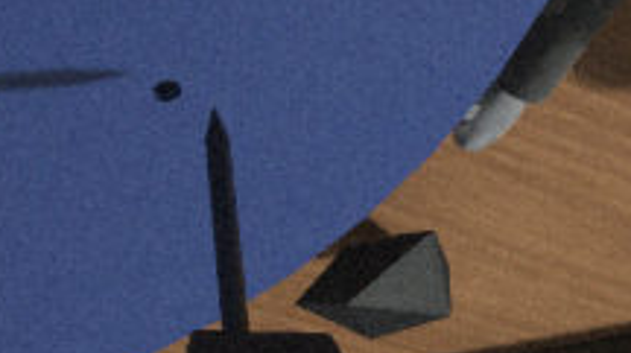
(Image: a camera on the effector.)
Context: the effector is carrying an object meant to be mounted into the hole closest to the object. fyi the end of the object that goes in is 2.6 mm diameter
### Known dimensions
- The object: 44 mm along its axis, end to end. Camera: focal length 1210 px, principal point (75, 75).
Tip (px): (214, 108)
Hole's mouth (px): (166, 91)
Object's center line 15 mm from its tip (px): (226, 234)
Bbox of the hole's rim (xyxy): [151, 80, 181, 102]
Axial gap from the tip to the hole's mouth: 5.5 mm
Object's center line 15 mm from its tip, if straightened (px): (241, 222)
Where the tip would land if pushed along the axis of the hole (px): (205, 72)

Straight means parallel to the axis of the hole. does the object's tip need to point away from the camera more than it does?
yes

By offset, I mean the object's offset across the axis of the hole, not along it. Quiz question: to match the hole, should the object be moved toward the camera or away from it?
Away from it
